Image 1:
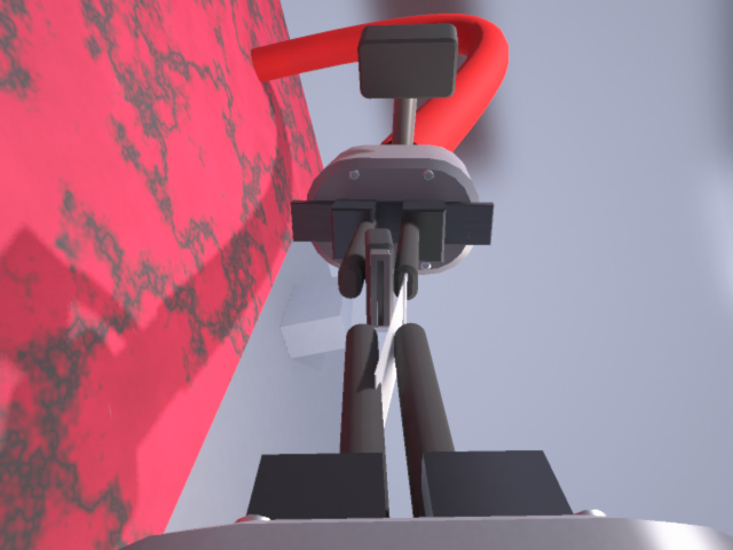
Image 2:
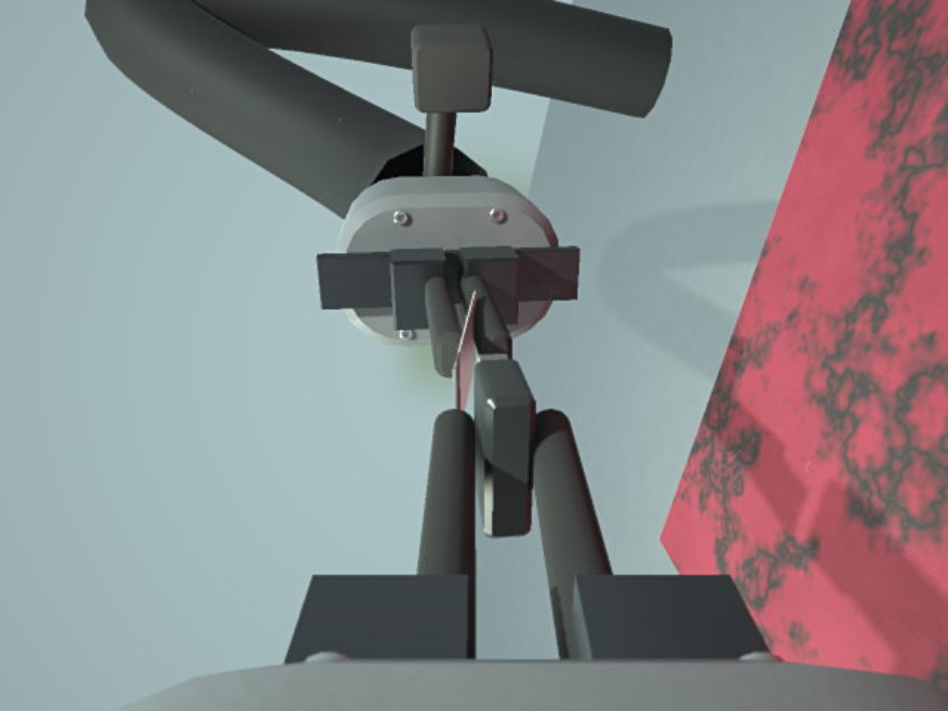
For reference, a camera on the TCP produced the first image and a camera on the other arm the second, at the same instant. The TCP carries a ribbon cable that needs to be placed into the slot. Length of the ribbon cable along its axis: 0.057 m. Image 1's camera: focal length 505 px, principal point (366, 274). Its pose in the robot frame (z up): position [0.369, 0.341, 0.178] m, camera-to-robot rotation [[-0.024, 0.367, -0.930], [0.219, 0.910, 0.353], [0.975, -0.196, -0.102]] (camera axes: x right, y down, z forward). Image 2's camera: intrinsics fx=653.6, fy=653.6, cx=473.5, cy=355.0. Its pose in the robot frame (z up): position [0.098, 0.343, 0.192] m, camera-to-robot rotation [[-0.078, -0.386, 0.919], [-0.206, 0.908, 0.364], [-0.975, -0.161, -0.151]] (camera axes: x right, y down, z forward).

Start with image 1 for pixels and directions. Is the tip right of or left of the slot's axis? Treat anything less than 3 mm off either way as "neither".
Right

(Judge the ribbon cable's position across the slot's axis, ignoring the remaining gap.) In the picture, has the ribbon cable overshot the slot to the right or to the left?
It has overshot to the right.

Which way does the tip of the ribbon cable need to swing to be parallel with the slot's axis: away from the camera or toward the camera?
Toward

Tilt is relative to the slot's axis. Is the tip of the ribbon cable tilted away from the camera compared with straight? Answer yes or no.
yes

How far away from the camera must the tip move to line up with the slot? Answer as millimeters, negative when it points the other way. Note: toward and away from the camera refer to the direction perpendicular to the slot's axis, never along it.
-3.1

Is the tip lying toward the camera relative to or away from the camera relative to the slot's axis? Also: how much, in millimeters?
Away, 3.1 mm

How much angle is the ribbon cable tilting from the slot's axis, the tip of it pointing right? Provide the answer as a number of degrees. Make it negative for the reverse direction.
11

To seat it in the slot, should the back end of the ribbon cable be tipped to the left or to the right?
right
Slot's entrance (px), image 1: (380, 294)
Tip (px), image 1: (405, 305)
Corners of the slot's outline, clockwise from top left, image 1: (377, 261), (383, 260), (383, 326), (377, 326)
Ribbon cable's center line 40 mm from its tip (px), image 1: (387, 375)
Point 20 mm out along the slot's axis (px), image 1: (382, 323)
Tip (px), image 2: (454, 414)
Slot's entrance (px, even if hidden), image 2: (491, 412)
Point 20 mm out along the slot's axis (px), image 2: (480, 374)
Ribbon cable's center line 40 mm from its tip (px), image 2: (470, 346)
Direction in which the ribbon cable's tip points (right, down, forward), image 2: [-0.08, 0.39, -0.92]
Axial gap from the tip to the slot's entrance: 4.1 mm
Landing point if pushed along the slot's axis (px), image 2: (456, 423)
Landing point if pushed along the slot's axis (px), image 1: (404, 300)

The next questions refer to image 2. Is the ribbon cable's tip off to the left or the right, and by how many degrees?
The left, 11°
